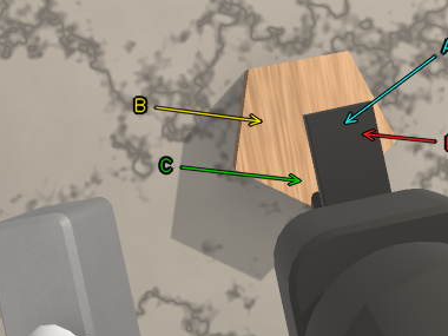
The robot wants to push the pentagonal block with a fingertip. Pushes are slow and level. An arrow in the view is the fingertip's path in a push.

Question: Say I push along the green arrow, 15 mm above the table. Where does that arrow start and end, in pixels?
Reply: From (181, 167) to (299, 180)

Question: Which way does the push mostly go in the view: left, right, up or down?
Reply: right

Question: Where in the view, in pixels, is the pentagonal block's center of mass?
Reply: (307, 127)

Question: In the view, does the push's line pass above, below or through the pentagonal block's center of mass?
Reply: Below it

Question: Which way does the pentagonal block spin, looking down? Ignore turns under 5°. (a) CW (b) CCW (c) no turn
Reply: b
